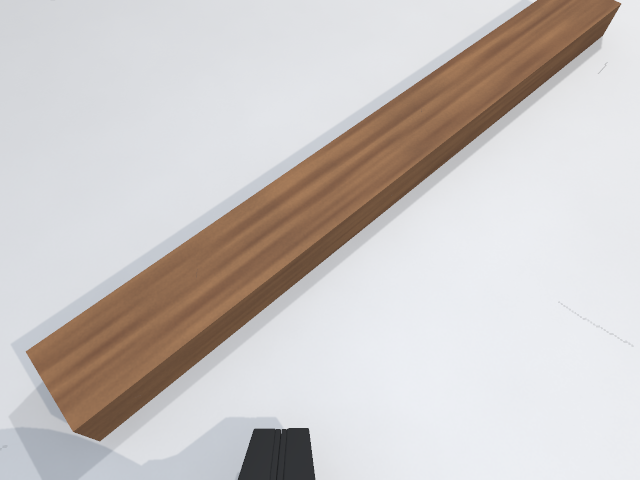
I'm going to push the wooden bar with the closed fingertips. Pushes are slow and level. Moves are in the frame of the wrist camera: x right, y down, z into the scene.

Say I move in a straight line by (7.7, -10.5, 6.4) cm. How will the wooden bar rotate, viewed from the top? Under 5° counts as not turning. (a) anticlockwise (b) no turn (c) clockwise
b

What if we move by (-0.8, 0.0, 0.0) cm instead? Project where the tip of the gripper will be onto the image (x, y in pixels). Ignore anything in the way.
(253, 445)

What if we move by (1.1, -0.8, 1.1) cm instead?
(322, 399)
